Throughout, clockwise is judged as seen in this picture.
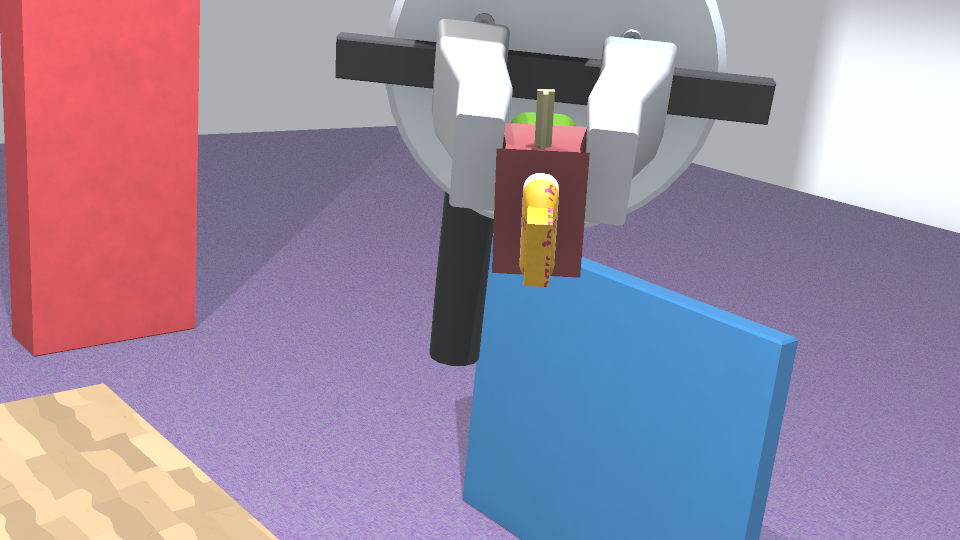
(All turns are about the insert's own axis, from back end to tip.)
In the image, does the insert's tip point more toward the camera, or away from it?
Toward
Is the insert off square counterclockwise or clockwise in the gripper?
Counterclockwise
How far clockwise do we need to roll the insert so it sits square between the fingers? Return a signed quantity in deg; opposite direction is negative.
3
